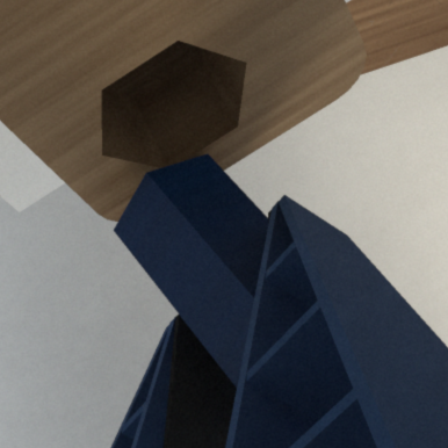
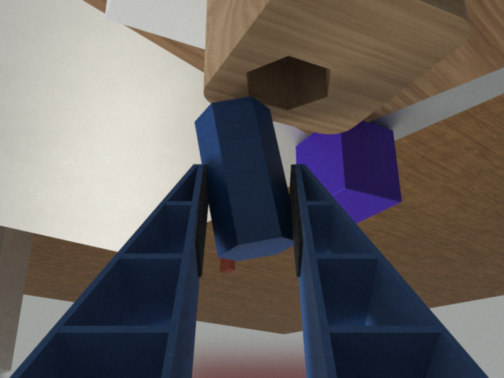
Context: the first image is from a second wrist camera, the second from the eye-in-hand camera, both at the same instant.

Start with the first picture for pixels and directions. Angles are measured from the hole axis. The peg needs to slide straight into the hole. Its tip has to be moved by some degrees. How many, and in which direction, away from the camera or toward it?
2 degrees, toward the camera.

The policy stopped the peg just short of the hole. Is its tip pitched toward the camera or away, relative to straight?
Its tip is pitched away from the camera.

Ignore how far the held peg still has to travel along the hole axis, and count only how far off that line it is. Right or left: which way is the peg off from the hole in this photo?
It's off to the left.

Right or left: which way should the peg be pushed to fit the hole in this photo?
It should be pushed to the right.

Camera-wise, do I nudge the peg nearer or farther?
nearer

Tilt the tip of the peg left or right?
Right
